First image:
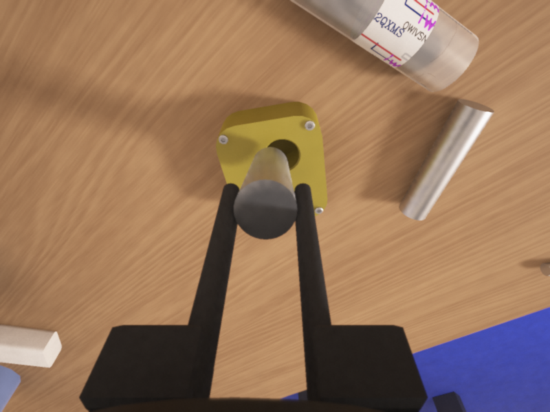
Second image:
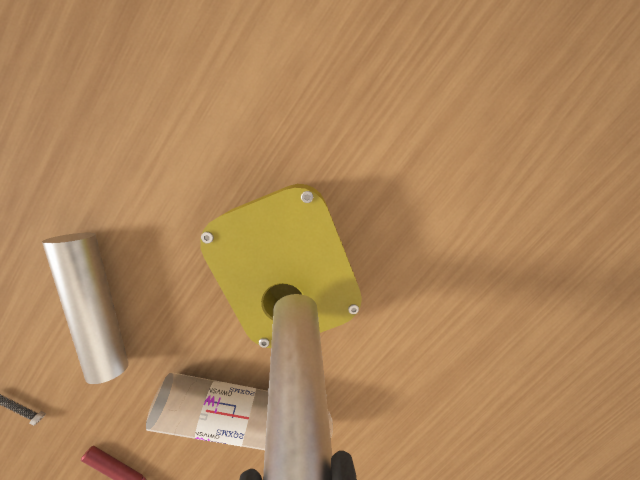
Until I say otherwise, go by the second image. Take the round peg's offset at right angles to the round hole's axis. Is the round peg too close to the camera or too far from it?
Too close
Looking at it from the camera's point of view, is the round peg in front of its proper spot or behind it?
front
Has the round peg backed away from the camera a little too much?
No
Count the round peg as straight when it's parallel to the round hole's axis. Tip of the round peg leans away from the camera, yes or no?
No
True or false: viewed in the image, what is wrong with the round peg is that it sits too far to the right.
True
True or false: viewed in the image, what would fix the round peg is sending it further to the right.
False
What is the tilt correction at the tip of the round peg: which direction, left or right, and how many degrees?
Right, 7°
